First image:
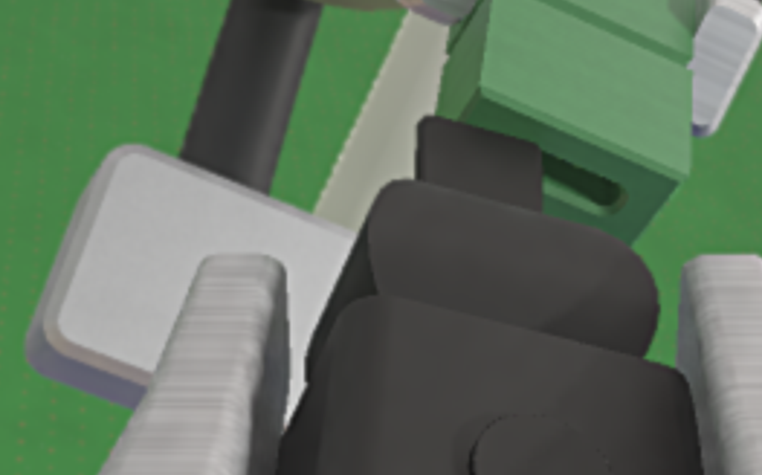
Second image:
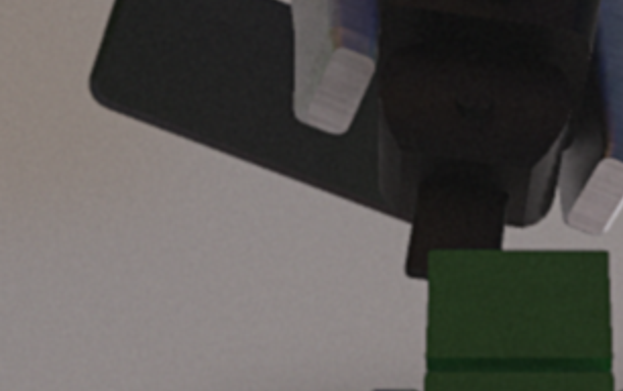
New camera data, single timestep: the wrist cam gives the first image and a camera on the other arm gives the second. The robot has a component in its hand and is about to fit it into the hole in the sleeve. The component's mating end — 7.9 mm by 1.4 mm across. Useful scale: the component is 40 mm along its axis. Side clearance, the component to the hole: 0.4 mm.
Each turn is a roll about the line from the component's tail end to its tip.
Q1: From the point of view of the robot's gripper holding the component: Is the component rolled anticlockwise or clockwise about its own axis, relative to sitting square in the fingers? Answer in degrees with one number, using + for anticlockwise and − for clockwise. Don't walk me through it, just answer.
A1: -20
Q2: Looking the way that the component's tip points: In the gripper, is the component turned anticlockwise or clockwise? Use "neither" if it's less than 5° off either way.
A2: clockwise
